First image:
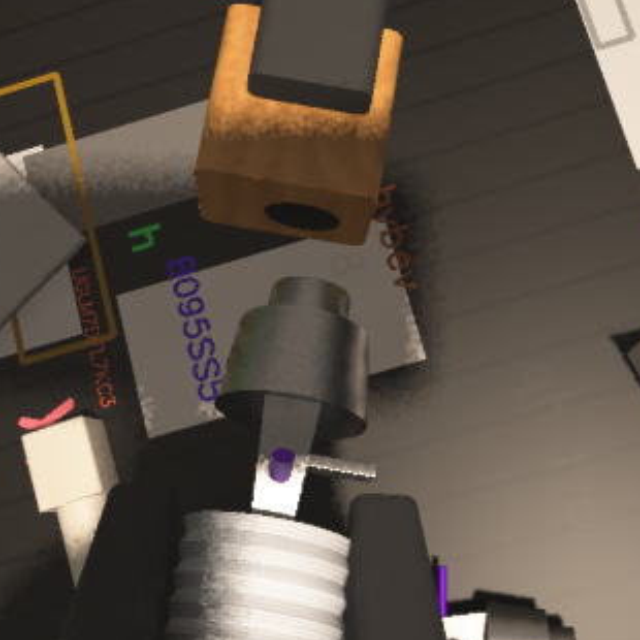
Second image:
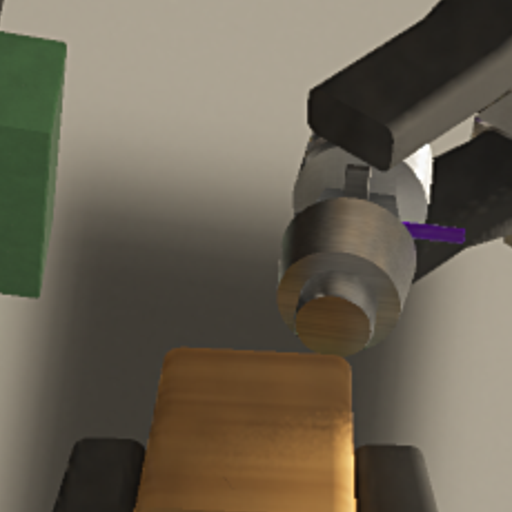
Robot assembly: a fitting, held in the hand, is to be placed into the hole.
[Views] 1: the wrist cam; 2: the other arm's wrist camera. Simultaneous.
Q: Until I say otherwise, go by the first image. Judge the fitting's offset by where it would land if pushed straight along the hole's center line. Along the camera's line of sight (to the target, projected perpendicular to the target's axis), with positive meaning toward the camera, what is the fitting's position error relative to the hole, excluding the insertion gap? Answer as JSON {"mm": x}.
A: {"mm": 10.5}
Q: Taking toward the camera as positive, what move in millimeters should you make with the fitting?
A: -10.5 mm
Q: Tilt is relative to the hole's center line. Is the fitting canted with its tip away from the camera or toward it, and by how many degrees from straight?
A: Tip away from the camera, 8°
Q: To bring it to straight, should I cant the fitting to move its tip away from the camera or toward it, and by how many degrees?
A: Tip toward the camera, 8°
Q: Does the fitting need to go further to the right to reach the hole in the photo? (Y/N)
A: N
